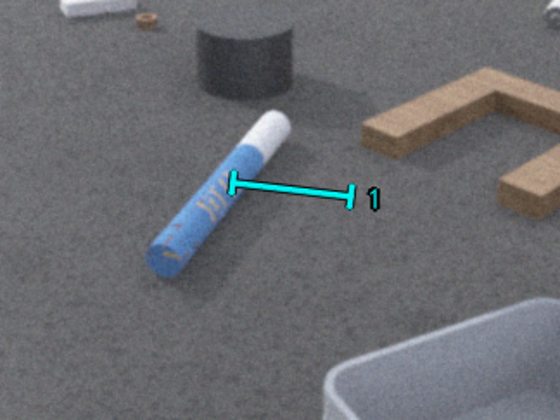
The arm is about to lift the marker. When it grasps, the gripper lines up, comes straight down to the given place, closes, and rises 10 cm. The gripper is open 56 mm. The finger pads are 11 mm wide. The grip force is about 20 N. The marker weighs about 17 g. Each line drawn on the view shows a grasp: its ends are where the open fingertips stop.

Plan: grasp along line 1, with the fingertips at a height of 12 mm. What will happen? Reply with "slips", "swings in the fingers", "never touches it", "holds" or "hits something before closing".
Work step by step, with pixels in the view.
Open fingertips: [232, 182] and [350, 196]
Way in: a finger hits the marker at [226, 169].
Answer: hits something before closing
